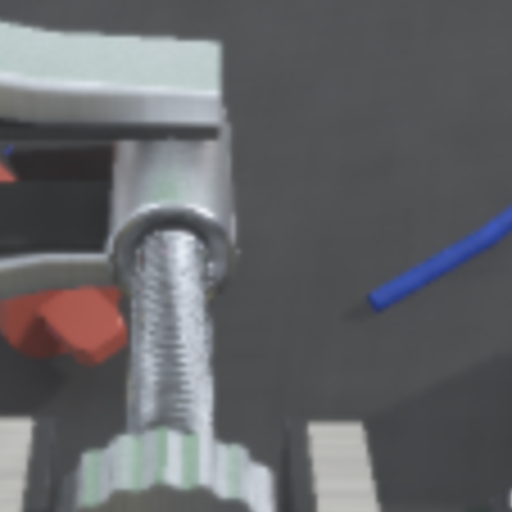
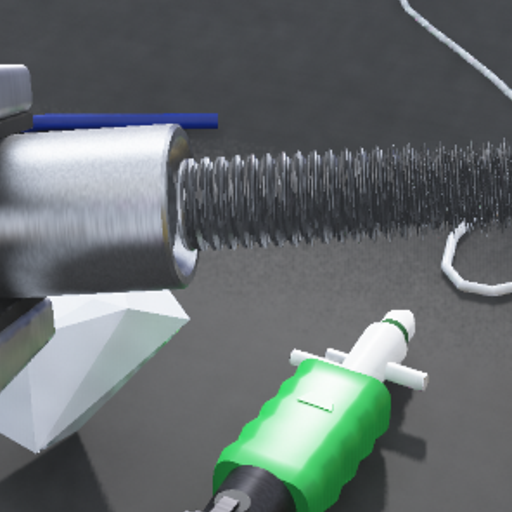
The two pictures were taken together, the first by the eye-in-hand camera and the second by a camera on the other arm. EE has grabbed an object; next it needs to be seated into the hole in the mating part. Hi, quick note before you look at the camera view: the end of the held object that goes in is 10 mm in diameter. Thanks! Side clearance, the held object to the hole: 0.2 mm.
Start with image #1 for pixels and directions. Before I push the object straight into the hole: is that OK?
Yes. It's lined up and straight, so guide it straight in.
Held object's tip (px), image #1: [171, 260]
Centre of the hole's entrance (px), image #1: [171, 260]
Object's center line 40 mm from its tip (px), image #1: [169, 462]
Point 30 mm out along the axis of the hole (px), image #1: [170, 403]
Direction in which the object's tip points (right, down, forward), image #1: [0.03, -0.55, 0.84]
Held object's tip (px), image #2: [185, 205]
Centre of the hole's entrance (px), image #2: [183, 205]
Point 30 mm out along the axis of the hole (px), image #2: [472, 188]
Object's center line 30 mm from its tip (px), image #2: [474, 188]
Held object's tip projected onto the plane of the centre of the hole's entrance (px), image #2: [183, 205]
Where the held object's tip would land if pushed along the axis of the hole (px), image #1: [171, 260]
